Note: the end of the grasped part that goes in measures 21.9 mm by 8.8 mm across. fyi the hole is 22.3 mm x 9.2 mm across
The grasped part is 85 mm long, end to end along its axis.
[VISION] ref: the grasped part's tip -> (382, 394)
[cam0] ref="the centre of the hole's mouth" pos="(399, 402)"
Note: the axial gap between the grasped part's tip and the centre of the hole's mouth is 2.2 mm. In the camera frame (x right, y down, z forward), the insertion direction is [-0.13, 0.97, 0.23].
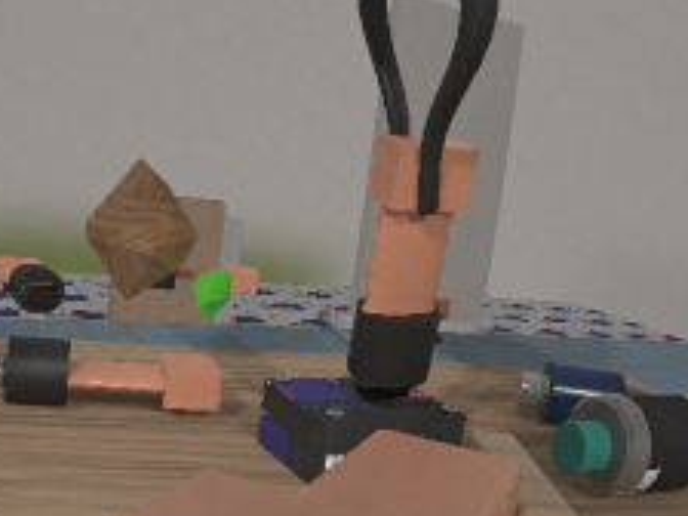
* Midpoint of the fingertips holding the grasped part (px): (412, 206)
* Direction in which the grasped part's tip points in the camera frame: [-0.13, 0.90, 0.41]
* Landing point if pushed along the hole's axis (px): (381, 400)
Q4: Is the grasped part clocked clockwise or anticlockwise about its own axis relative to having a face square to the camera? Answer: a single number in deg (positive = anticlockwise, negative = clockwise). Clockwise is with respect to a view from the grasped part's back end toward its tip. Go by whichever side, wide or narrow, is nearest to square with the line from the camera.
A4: 34
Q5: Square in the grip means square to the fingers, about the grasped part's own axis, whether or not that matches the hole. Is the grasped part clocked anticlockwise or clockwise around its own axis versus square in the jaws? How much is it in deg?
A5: 0°
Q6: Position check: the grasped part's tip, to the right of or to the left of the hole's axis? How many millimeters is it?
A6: 5.9 mm left
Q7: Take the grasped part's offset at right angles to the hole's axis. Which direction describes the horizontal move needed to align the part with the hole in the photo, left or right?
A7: Right
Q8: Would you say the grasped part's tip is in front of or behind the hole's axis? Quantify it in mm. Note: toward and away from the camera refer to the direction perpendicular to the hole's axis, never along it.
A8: Unclear from this view: somewhere between 12.0 mm in front and 4.0 mm behind. A closer look or another angle would help.
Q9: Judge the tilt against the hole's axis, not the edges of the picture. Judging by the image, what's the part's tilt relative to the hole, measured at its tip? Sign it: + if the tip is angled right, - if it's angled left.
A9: -2°
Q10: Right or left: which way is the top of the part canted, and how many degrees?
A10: Right, 2 degrees
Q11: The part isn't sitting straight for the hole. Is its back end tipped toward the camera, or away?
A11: Toward
